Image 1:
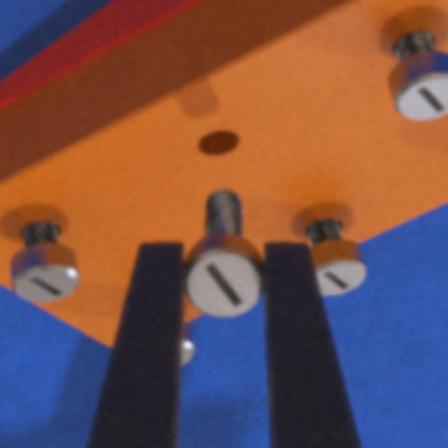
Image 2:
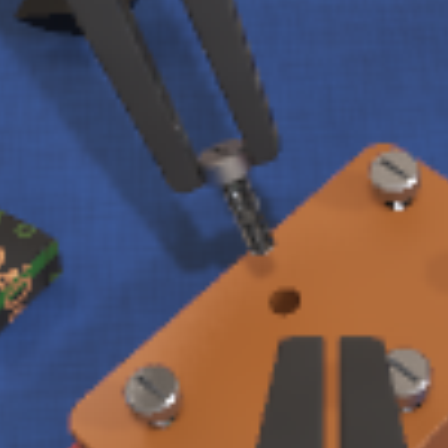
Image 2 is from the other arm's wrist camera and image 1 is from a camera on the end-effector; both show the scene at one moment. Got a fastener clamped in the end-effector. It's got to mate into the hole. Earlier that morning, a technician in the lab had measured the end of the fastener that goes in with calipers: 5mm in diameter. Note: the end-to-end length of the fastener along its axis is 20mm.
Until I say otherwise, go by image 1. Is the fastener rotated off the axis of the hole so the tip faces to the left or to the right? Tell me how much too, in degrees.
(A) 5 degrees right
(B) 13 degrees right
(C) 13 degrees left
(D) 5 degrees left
A

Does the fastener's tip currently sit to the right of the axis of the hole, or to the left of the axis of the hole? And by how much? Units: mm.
Left, 0.9 mm

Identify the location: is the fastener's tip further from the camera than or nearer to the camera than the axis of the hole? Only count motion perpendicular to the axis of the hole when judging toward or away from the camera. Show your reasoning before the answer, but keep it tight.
Image 1: tip at [224, 204], hole at [218, 143]
Image 2: tip at [263, 248], hole at [284, 301]
Let g be the gap along the axis, d the offset away from image 1's camera, and s the offset to the right in image 1
s ≈ -0.9 mm
In image 1 it looks 8.0 mm out along the axis: 0.82 g + 0.57 d = 8.0
In image 2 it looks 9.9 mm out along the axis: 0.57 g - 0.82 d + 0.1 s = 9.9
Solving: g = 12.3 mm, d = -3.6 mm
Final answer: Nearer

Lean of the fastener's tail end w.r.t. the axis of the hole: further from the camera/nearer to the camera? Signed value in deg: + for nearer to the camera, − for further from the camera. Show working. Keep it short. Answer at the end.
If it were straight, the fastener would be seen about 57° from end-on
It's seen about 28° from end-on
Its tail end leans 57 - 28 = 29° nearer to the camera, so its tip points further from the camera
Final answer: 29
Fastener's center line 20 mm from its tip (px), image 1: [224, 284]
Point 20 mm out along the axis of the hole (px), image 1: [243, 267]
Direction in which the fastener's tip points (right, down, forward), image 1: [0.00, -0.37, 0.93]
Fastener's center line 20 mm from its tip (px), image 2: [220, 152]
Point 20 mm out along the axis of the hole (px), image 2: [268, 237]
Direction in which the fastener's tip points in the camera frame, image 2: [0.35, 0.86, 0.36]
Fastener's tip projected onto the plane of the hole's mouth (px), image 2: [273, 287]
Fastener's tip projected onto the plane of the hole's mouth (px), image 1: [209, 129]

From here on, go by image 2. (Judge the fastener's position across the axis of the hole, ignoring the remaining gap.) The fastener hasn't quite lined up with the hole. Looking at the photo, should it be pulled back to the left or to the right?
It should be pulled back to the right.

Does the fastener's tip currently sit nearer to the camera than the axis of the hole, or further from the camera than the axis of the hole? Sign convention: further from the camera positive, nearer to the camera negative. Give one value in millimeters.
3.6
